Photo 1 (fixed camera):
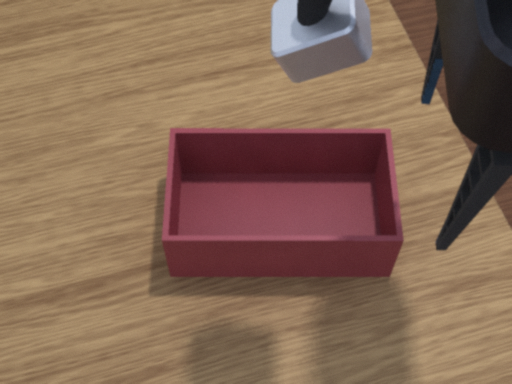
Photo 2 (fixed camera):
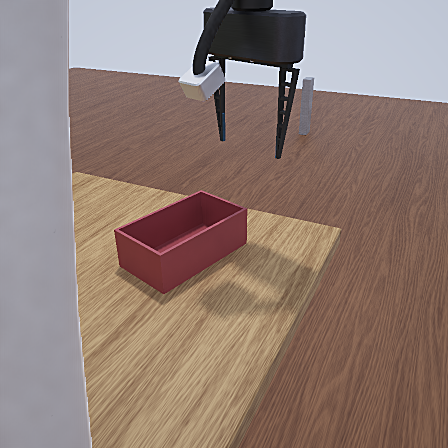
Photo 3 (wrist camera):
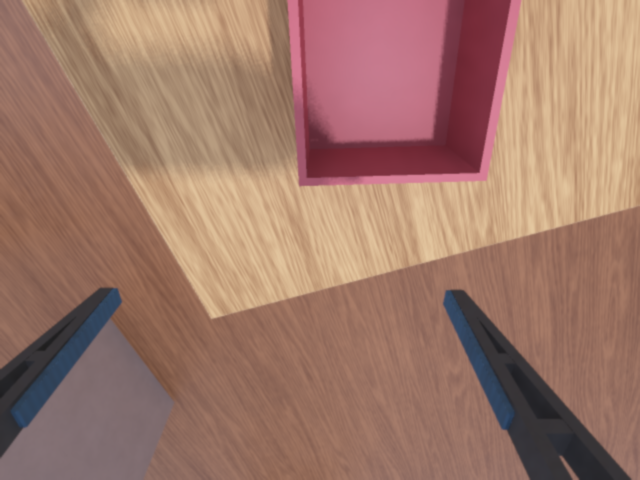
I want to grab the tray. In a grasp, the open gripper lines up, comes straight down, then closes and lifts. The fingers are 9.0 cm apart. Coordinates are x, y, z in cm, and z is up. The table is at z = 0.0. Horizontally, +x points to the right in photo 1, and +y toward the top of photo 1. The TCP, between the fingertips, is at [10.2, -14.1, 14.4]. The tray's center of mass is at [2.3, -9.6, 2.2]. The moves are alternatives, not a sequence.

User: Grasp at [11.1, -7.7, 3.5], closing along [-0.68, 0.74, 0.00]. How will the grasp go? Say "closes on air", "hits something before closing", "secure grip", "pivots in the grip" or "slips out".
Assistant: slips out

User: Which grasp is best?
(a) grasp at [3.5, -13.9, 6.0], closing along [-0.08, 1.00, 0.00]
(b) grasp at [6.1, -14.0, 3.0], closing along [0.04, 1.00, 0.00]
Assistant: (b)

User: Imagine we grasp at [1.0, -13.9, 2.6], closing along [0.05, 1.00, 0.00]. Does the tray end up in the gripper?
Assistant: Yes.

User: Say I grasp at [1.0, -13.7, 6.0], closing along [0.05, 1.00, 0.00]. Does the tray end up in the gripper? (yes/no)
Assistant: no

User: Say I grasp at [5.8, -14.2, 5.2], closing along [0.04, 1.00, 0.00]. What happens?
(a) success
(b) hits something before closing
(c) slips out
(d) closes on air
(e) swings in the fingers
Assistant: a

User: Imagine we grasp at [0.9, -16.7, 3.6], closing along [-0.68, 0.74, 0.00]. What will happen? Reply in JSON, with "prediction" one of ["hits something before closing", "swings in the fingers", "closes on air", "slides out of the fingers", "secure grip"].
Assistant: {"prediction": "swings in the fingers"}

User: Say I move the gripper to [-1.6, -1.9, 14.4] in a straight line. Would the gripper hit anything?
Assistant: No

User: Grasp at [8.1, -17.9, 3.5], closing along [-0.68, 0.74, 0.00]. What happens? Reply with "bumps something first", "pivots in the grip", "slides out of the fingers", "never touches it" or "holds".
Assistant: bumps something first

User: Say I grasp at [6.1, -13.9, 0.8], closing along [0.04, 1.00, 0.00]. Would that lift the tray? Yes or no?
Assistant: Yes

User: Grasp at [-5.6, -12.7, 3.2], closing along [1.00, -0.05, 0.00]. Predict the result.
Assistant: It's held firmly, and lifts cleanly.

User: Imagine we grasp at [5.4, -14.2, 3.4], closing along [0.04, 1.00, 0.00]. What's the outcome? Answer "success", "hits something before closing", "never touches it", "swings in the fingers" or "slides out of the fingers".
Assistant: success

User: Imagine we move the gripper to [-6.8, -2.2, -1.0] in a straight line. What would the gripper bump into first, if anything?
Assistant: The tray
